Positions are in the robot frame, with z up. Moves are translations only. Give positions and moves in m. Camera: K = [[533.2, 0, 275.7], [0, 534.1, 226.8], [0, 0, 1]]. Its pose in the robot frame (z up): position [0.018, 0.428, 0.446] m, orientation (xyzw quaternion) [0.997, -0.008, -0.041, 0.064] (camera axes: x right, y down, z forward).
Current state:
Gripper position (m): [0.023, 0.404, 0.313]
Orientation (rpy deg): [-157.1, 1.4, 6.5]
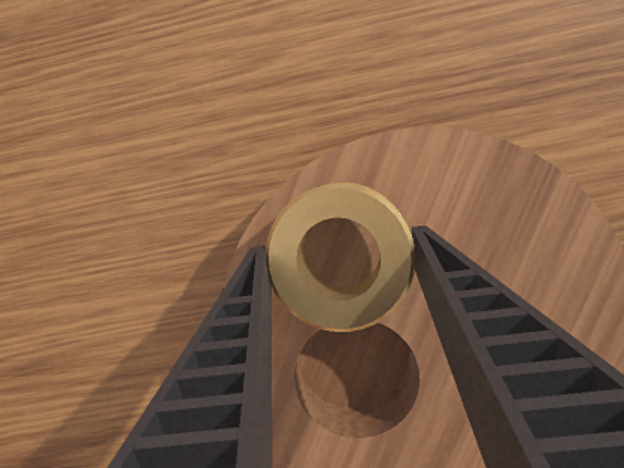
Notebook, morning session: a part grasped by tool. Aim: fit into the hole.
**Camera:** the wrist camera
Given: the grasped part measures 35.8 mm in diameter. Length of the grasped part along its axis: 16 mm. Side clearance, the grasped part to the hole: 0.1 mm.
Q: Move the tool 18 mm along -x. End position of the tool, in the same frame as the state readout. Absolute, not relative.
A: [0.005, 0.404, 0.313]
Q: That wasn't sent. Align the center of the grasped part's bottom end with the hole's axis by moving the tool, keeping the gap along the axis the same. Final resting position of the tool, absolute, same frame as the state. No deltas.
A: [0.027, 0.365, 0.313]
